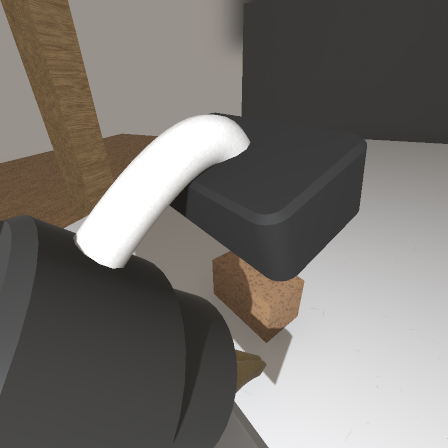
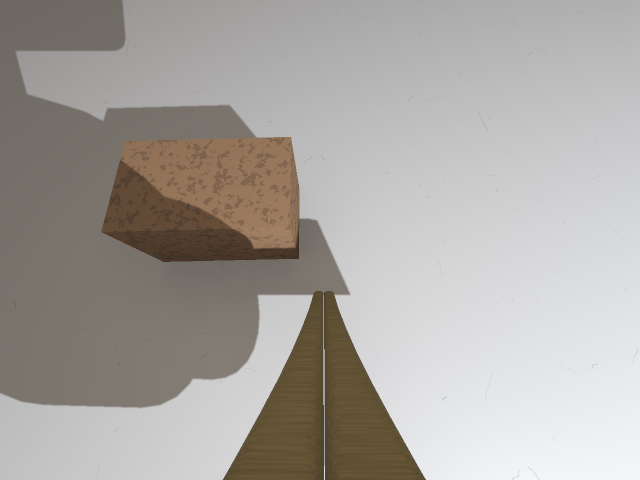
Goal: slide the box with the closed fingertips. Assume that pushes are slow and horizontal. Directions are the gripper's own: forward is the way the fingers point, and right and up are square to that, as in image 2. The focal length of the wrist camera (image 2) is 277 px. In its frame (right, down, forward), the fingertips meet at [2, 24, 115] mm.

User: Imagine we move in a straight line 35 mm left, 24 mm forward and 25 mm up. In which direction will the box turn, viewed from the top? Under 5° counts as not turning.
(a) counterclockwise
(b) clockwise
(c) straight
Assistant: a

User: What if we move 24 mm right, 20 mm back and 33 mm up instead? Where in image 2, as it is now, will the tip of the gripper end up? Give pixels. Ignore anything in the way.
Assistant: [402, 250]

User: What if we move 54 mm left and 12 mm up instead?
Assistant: [189, 275]
